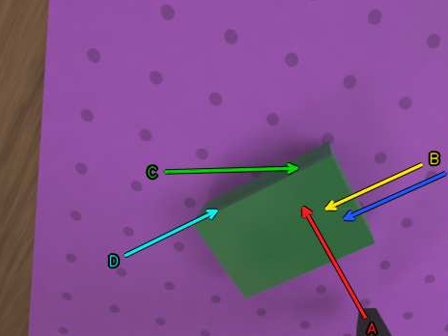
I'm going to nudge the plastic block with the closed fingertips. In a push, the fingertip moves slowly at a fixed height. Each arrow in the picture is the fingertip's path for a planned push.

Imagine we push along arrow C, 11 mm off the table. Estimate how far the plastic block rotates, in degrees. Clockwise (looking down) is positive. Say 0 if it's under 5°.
15

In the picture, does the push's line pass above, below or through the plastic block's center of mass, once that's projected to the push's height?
Above it

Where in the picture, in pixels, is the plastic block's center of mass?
(286, 222)

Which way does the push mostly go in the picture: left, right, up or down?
right

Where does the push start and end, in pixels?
From (165, 171) to (296, 168)
